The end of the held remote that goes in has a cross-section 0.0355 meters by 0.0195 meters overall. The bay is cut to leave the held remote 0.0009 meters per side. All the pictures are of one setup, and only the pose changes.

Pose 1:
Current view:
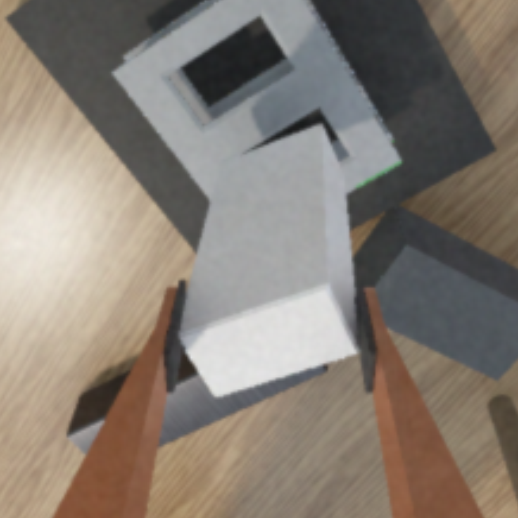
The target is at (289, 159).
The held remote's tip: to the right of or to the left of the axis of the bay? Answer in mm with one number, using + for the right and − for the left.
-3
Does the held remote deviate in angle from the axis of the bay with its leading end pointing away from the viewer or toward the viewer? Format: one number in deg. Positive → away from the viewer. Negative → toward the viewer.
-1
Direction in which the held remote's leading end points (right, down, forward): [0.02, -0.49, 0.87]

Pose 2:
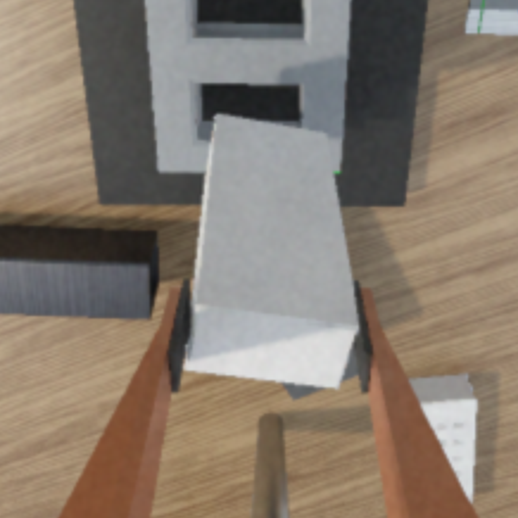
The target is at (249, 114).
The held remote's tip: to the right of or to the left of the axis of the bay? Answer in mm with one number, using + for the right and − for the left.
6
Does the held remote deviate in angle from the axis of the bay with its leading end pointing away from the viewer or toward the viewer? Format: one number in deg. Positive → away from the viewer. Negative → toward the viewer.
-5
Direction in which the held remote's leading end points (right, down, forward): [-0.04, -0.56, 0.82]

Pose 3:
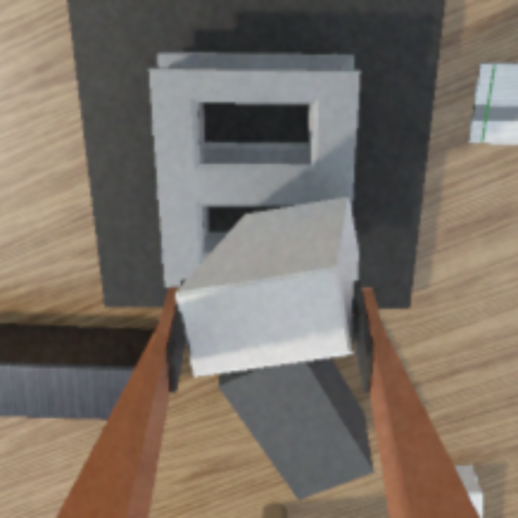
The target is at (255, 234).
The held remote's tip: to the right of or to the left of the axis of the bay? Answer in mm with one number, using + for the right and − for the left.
16
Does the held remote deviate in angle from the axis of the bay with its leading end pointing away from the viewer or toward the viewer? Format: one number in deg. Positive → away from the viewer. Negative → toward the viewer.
16
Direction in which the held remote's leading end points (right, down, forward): [0.10, -0.20, 0.97]

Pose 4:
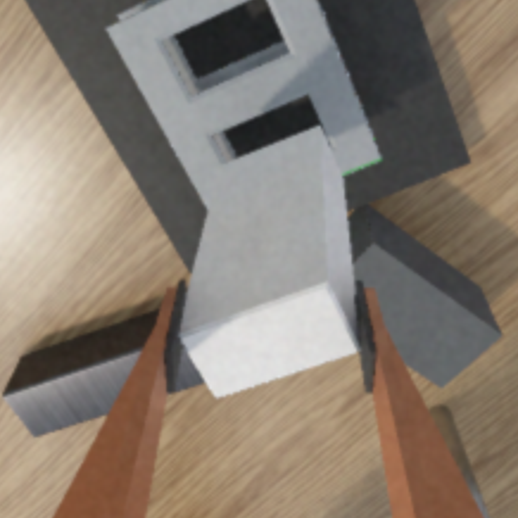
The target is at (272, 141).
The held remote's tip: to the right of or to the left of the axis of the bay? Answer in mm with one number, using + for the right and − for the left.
3
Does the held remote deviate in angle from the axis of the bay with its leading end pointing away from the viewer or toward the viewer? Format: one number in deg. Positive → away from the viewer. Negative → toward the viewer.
0
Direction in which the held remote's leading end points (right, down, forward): [0.02, -0.48, 0.88]

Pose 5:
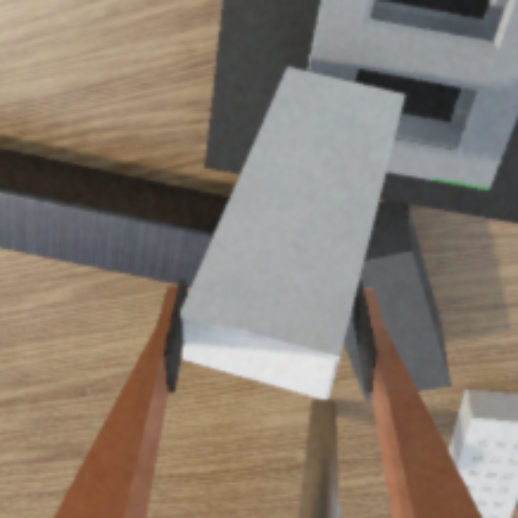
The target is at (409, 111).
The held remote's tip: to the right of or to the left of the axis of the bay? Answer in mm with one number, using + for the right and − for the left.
-21
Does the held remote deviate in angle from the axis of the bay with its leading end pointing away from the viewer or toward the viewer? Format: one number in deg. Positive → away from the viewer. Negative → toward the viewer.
-12
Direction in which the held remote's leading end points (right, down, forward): [0.25, -0.73, 0.64]

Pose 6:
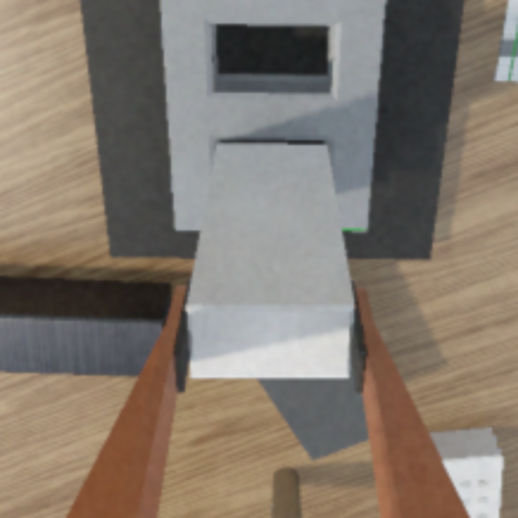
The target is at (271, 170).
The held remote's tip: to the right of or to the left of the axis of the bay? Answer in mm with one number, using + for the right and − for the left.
0
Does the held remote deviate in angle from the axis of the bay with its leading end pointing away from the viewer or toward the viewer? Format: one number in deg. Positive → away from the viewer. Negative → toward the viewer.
0
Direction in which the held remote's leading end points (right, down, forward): [-0.02, -0.47, 0.88]

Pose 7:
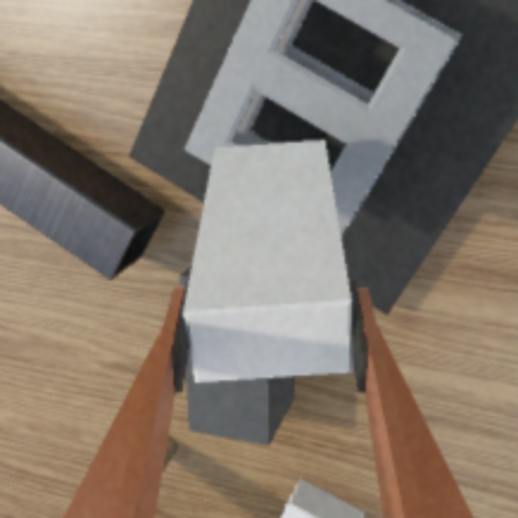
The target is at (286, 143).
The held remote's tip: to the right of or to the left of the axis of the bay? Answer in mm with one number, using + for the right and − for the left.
1
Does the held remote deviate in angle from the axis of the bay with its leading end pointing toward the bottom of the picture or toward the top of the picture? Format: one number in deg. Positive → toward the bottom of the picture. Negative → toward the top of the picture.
-9
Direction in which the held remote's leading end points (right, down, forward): [-0.02, -0.47, 0.88]

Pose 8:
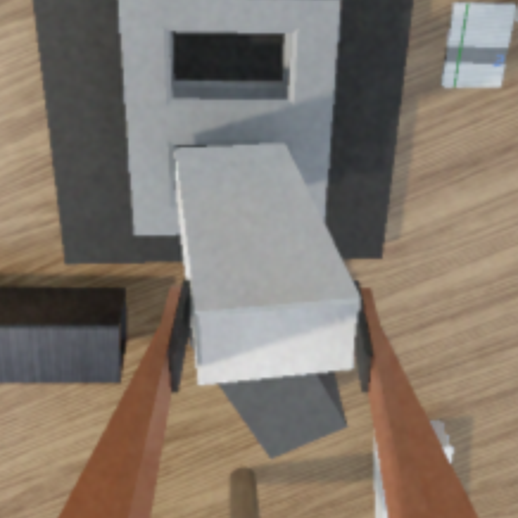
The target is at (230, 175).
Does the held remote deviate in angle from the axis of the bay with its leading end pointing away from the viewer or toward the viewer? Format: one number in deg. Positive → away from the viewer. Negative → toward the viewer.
0
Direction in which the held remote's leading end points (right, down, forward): [-0.19, -0.47, 0.86]
